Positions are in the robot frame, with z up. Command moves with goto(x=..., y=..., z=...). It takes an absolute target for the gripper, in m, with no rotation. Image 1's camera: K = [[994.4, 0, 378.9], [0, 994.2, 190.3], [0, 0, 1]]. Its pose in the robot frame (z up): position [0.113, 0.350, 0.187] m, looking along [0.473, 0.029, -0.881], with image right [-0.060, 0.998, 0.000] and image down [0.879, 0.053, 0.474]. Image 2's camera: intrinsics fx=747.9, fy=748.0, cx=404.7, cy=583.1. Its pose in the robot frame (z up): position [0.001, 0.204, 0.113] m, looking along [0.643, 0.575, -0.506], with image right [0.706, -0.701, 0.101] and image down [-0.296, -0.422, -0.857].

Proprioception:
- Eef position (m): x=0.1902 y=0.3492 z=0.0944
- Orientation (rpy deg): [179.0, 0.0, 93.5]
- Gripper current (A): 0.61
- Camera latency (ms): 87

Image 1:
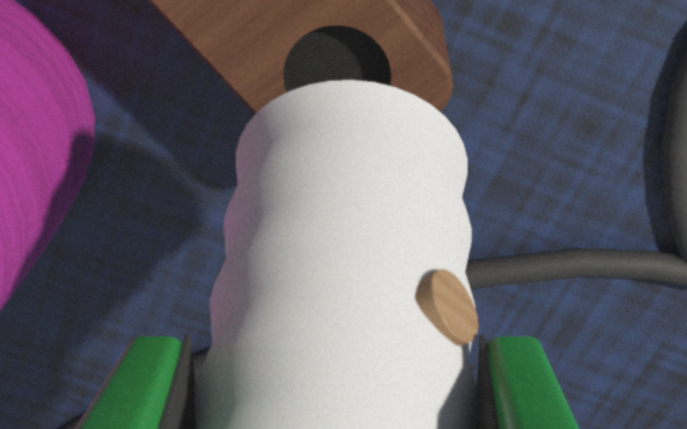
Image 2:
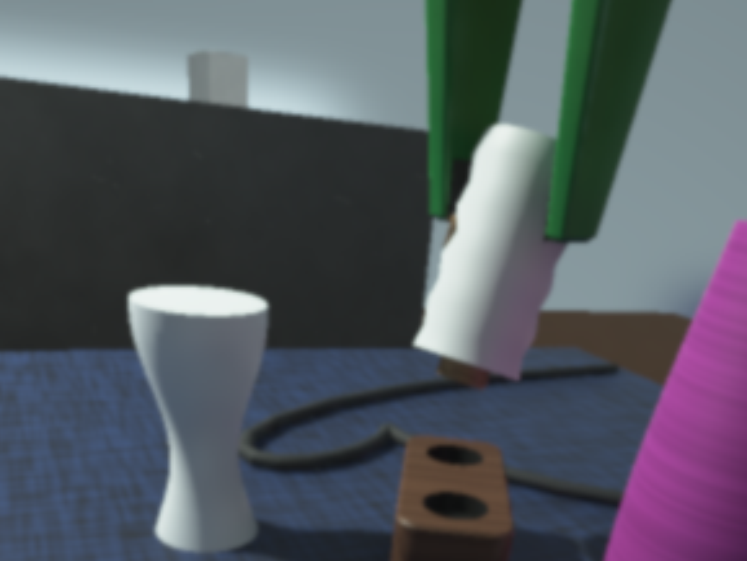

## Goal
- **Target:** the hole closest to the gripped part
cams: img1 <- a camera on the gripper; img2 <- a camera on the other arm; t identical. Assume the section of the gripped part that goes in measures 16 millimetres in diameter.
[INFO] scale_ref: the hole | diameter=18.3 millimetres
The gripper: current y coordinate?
0.3492 m

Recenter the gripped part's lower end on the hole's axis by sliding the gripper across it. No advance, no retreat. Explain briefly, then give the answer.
Now at x=0.1902 y=0.3492 z=0.0944
Move by x=-0.0014 y=-0.0033 z=0.0000
x: 0.1902 - 0.0014 = 0.1888
y: 0.3492 - 0.0033 = 0.3459
z: 0.0944 + 0.0000 = 0.0944
So: goto(x=0.1888, y=0.3459, z=0.0944)

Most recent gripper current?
0.61 A
